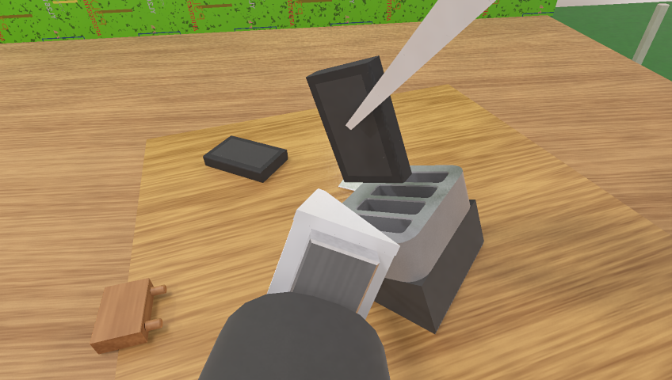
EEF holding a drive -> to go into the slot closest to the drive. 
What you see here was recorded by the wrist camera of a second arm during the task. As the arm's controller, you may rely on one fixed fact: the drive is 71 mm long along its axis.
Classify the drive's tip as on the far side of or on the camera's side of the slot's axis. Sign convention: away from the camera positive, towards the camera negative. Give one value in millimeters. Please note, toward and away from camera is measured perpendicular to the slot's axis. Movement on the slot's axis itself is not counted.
2

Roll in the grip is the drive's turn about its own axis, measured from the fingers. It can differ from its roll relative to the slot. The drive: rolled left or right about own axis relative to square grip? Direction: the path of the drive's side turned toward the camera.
Left

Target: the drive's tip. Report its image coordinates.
[376, 177]

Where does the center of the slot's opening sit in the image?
[389, 205]

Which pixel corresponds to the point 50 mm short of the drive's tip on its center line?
[352, 102]

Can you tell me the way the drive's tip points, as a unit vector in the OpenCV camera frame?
[0.33, 0.85, 0.42]

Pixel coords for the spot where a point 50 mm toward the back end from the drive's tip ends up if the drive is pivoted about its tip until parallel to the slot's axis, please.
[352, 102]

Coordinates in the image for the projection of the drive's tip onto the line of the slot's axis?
[380, 177]

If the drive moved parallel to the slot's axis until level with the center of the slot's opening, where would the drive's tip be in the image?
[385, 205]
